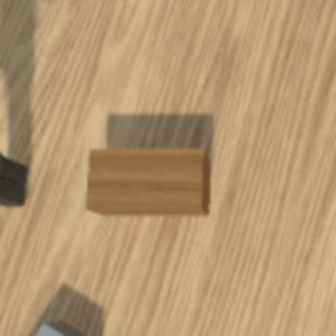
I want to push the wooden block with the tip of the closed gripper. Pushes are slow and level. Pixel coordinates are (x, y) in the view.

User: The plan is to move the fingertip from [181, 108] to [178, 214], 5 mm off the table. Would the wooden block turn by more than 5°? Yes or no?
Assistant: Yes
